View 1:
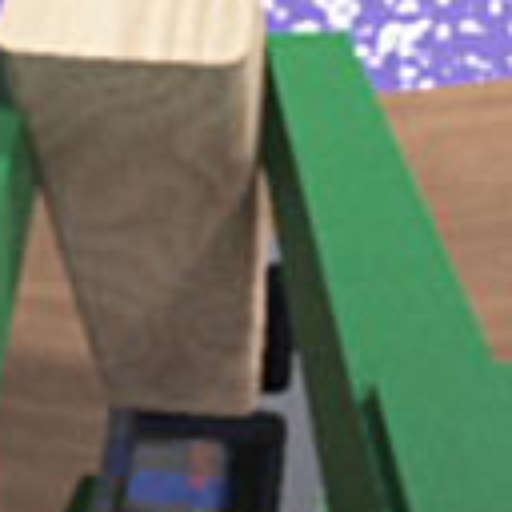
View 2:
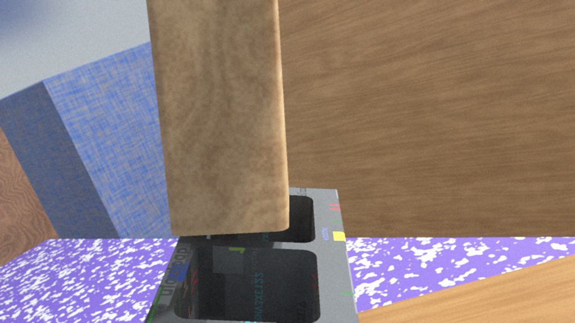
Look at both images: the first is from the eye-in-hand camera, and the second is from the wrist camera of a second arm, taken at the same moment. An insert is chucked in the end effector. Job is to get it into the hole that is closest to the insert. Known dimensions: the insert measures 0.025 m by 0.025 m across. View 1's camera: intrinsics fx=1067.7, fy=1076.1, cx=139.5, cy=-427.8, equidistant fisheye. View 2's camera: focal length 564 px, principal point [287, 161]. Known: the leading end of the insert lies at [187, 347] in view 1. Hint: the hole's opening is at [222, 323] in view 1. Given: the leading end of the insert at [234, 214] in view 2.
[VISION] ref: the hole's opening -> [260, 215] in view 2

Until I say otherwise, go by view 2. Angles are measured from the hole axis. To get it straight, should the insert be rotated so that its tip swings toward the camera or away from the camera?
Away from the camera
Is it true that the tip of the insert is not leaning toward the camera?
No
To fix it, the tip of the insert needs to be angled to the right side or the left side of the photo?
It needs to be angled to the left side.
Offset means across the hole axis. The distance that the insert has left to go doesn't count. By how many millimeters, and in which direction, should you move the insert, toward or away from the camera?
5.8 mm away from the camera
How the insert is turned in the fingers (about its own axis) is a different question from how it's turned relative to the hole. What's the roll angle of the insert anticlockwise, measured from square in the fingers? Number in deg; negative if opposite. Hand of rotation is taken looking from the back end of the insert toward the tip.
-7
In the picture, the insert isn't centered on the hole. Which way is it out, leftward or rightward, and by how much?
Leftward, 6.1 mm
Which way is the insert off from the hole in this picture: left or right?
left
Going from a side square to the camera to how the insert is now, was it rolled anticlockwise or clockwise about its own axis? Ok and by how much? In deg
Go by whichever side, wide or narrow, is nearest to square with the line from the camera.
Clockwise, 7°
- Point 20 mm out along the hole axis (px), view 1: [230, 289]
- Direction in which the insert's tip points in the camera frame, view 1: [0.09, 0.90, 0.43]
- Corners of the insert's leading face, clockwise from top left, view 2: [190, 201], [289, 196], [288, 230], [169, 236]
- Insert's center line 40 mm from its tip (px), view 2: [220, 37]
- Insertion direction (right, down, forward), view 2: [-0.04, 0.94, 0.35]
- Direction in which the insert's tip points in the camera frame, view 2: [0.06, 0.97, 0.23]
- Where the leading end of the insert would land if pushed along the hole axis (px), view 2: [234, 226]
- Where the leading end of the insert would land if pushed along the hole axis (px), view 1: [186, 351]
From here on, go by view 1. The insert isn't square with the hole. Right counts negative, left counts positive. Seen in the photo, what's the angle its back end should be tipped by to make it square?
-6°
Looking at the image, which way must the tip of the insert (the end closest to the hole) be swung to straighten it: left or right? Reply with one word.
left
